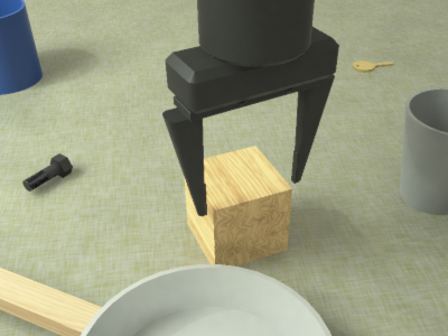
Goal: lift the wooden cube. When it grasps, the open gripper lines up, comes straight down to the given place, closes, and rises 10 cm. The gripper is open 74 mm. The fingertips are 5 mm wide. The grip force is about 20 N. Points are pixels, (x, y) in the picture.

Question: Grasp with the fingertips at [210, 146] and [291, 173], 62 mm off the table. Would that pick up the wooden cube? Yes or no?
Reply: No
